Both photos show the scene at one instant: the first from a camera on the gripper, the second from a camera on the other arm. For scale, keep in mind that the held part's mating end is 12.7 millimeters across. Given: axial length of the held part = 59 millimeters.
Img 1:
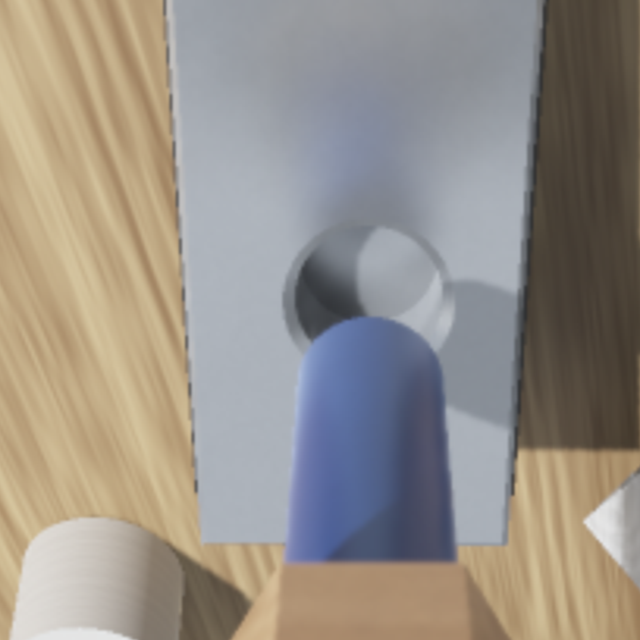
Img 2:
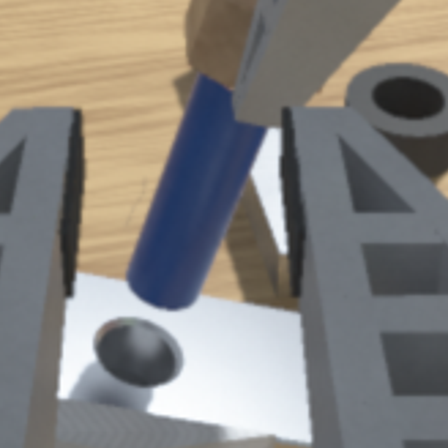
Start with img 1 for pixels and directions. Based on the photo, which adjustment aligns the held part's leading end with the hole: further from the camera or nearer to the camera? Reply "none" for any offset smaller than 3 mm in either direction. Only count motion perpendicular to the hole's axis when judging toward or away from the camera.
none
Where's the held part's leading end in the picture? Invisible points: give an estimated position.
[370, 383]
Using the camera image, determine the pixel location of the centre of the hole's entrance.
[368, 304]
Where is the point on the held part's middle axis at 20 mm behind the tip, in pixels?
[370, 494]
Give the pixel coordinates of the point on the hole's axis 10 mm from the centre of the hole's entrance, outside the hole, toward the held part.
[368, 348]
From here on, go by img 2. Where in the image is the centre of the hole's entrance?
[138, 351]
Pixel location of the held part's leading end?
[161, 285]
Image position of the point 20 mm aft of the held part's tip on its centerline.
[197, 195]
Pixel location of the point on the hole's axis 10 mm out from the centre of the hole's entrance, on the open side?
[154, 311]
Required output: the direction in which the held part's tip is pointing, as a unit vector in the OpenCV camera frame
[-0.28, 0.73, 0.62]
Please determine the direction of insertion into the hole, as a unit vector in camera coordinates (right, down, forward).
[-0.29, 0.73, 0.62]
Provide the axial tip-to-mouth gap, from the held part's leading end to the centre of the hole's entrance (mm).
16.2
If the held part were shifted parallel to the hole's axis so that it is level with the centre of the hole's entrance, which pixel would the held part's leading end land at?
[135, 351]
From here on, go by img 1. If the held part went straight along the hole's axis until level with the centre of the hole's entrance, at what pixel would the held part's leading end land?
[370, 309]
